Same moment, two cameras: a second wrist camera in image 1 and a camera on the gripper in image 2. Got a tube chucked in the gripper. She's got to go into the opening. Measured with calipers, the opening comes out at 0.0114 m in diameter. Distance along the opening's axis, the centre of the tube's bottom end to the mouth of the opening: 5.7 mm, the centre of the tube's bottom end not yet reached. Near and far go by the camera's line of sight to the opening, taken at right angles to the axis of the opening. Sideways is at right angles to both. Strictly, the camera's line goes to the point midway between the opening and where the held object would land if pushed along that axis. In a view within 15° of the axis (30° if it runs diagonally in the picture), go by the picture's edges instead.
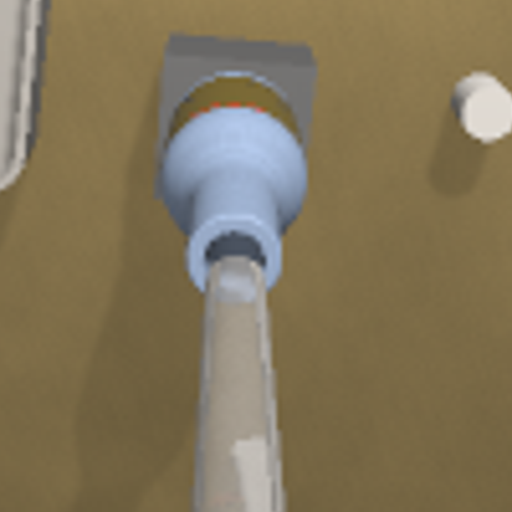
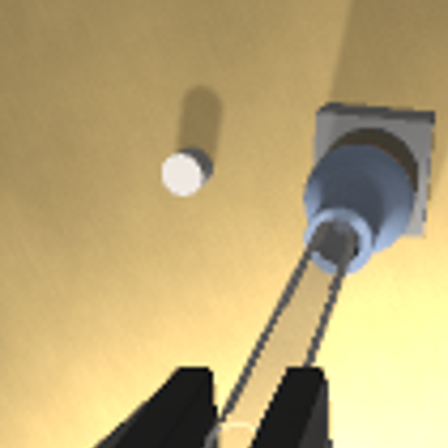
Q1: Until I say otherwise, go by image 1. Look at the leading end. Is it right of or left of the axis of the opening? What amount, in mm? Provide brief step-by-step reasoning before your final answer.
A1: Leading end at (235, 283), opening at (234, 260)
Gap along the axis ≈ 5.7 mm
Pushed straight in, it lands at (235, 271)
Its miss has a component of 0.7 px right
Scale that way ≈ 5.48 px/mm
Offset = 0.7 / 5.48 = 0.1 mm
Answer: right, 0.1 mm
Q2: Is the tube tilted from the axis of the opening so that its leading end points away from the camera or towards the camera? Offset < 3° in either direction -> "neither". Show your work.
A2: If it were straight, the tube would be seen about 22° from end-on
It's seen about 20° from end-on
Its rear end leans 22 - 20 = 2° towards the camera, so its leading end points away from the camera
Answer: neither
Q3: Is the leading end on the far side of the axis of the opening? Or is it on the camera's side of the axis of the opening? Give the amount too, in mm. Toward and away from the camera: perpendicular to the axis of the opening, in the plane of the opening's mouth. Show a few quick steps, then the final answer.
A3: Image 1: leading end at (235, 283), opening at (234, 260)
Image 2: leading end at (334, 239), opening at (338, 242)
Let g be the gap along the axis, d the offset away from image 1's camera, and s the offset to the right in image 1
s ≈ 0.1 mm
In image 1 it looks 4.1 mm out along the axis: 0.36 g + 0.93 d = 4.1
In image 2 it looks -0.2 mm out along the axis: 0.28 g - 0.85 d + 0.45 s = -0.2
Solving: g = 5.8 mm, d = 2.2 mm
Answer: far side, 2.2 mm
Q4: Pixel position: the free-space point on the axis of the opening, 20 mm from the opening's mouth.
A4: (234, 304)
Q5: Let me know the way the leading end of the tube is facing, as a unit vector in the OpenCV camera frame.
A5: [0.02, -0.28, 0.96]
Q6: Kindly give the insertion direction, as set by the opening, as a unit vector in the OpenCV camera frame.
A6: [0.02, -0.32, 0.95]
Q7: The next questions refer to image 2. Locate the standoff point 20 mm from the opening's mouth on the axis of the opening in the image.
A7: (328, 264)
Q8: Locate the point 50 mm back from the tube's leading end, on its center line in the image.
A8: (303, 312)
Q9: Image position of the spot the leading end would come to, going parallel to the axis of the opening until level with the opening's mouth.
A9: (337, 234)
